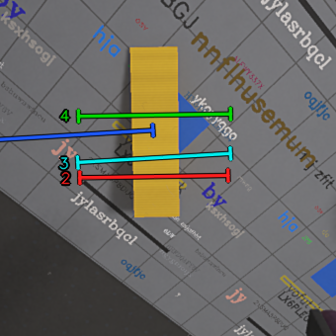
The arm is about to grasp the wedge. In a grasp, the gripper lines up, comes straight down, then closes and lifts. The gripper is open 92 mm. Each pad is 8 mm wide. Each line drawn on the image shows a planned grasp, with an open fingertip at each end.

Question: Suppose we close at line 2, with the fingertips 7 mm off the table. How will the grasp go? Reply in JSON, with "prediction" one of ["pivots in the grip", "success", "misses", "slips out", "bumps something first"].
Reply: {"prediction": "success"}
